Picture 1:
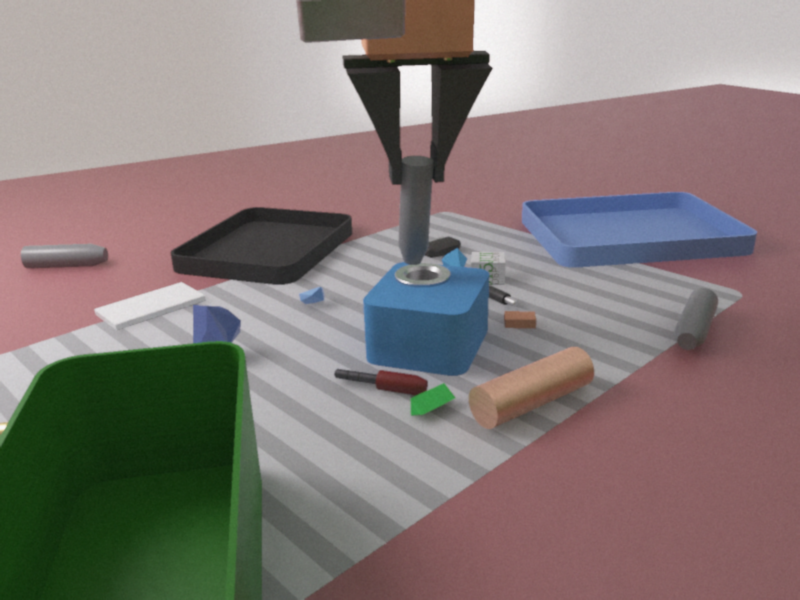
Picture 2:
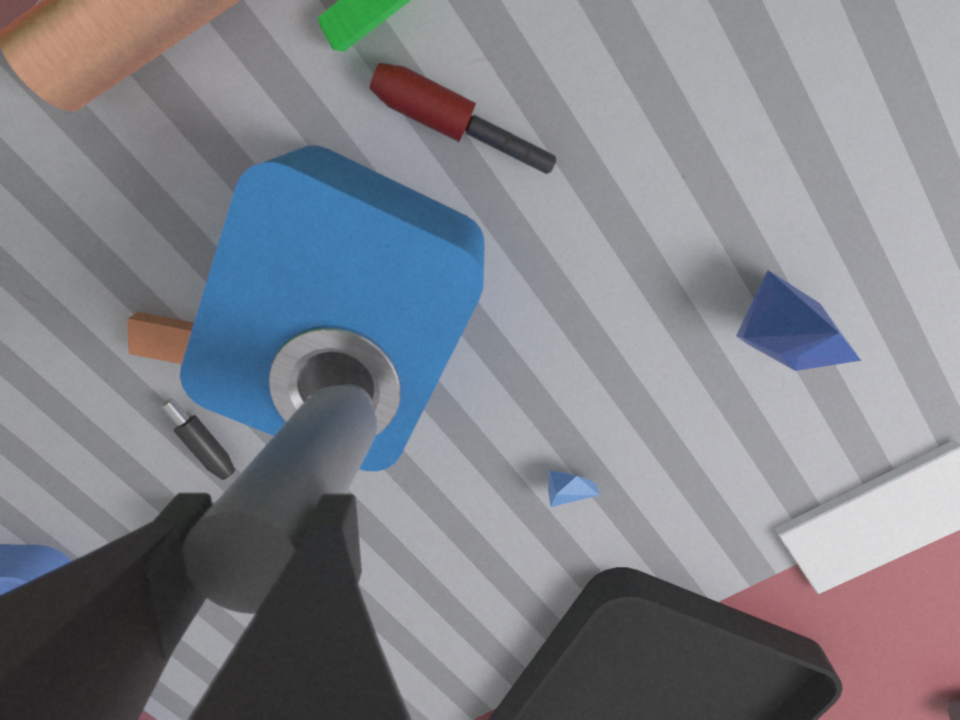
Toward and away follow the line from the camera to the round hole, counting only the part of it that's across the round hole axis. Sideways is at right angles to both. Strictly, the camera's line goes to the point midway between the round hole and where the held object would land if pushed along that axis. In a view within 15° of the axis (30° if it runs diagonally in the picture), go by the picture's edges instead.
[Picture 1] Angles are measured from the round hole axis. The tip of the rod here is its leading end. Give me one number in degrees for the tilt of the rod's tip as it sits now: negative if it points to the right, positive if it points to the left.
+3.7°
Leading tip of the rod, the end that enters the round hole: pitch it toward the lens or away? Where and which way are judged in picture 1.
Toward the lens
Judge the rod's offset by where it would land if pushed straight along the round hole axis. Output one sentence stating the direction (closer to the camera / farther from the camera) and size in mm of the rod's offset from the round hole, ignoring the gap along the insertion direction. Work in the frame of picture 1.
The rod is 1 mm closer to the camera.
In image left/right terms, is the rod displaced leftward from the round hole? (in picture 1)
Yes
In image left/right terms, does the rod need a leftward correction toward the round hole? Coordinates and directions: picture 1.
No
